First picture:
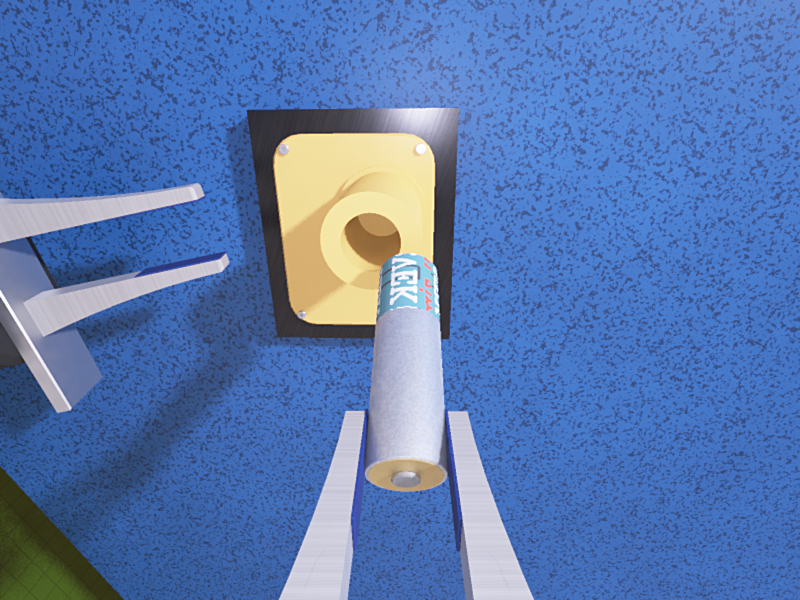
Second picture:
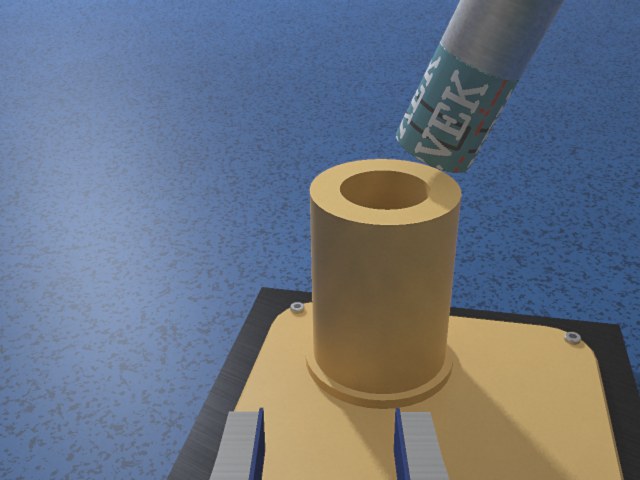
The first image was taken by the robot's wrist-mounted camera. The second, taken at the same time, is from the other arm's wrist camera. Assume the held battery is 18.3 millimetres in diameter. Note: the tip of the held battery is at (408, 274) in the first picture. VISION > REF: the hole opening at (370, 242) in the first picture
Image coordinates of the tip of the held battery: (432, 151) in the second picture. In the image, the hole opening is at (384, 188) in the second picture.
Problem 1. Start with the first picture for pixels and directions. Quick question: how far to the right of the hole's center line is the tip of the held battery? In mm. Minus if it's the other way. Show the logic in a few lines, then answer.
Tip at (408, 274), hole at (370, 242)
Gap along the axis ≈ 4.4 mm
Pushed straight in, it lands at (408, 269)
Its miss has a component of 42.4 px to the right
Scale that way ≈ 3.08 px/mm
Offset = 42.4 / 3.08 = 13.8 mm
Answer: +13.8
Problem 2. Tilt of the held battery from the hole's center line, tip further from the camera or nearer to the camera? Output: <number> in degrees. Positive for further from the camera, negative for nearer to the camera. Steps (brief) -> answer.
If it were straight, the held battery would be seen about 21° from end-on
It's seen about 43° from end-on
Its tail end leans 43 - 21 = 22° further from the camera, so its tip points nearer to the camera
Answer: -22
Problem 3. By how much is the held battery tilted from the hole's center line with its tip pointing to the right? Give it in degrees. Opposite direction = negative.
-5
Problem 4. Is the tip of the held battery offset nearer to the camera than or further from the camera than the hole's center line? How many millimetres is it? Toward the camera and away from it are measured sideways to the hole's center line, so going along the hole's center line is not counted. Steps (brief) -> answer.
The first picture: tip at (408, 274), hole at (370, 242)
The second picture: tip at (432, 151), hole at (384, 188)
Let g be the gap along the axis, d the offset away from the first picture's camera, and s the offset to the right in the first picture
s ≈ 13.8 mm
In the first picture it looks 5.3 mm out along the axis: 0.3 g + 0.94 d - 0.15 s = 5.3
In the second picture it looks 8.8 mm out along the axis: 0.9 g - 0.13 d + 0.41 s = 8.8
Solving: g = 4.4 mm, d = 6.4 mm
Answer: further, 6.4 mm
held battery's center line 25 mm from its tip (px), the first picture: (407, 334)
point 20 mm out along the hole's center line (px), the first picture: (363, 263)
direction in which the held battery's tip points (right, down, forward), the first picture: [0.02, -0.72, 0.70]
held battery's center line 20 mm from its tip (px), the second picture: (473, 71)
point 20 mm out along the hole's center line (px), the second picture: (388, 99)
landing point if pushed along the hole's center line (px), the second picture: (430, 169)
